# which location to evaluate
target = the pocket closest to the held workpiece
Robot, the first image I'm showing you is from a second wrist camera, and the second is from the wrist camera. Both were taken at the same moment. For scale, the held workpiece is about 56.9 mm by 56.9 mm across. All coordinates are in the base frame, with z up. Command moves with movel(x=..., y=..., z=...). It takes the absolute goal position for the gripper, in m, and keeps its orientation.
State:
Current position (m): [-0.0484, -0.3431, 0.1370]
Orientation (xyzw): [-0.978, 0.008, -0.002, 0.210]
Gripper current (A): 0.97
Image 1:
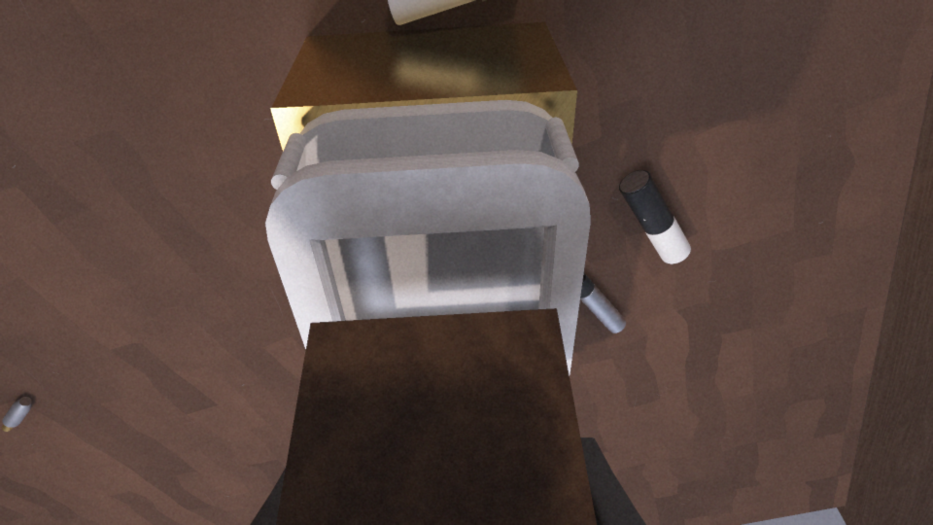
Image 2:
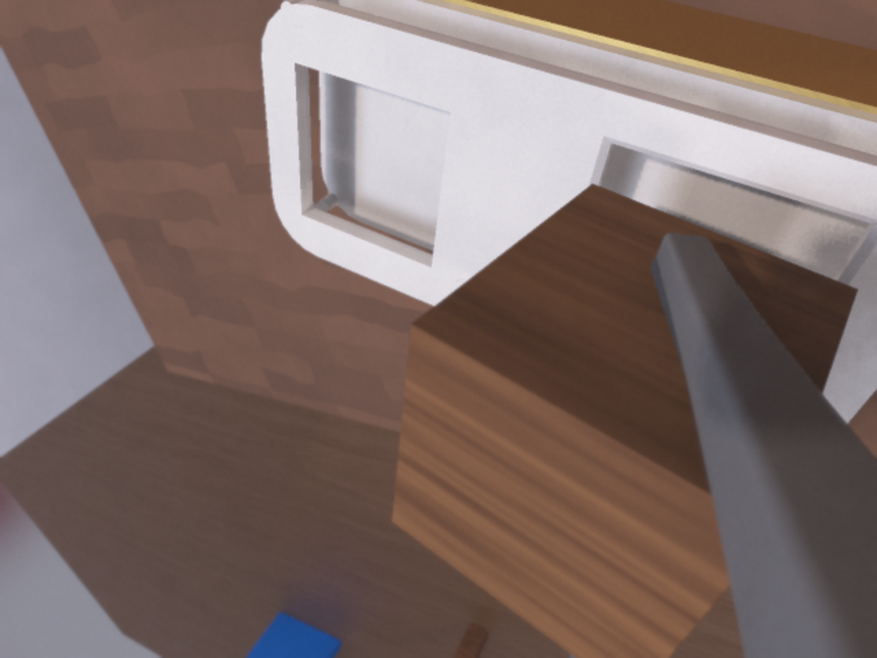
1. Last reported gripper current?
0.97 A
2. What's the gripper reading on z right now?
0.1370
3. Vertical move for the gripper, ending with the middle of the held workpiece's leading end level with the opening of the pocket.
movel(x=-0.0484, y=-0.3431, z=0.1155)
